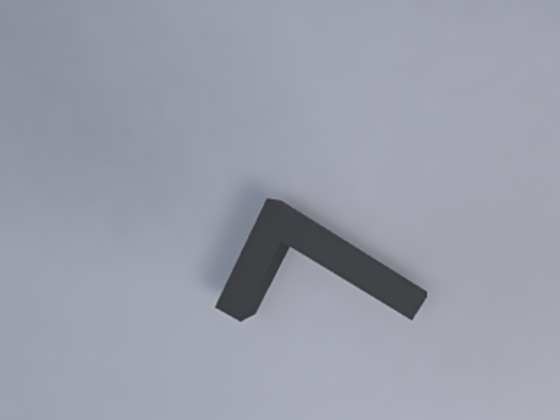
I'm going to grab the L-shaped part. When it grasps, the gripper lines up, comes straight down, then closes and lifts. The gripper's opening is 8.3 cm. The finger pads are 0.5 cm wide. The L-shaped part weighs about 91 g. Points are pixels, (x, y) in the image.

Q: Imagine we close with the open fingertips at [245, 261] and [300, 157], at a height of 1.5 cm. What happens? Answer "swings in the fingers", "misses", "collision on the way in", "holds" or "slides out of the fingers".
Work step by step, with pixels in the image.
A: Way in: a finger hits the L-shaped part at [236, 261].
Answer: collision on the way in
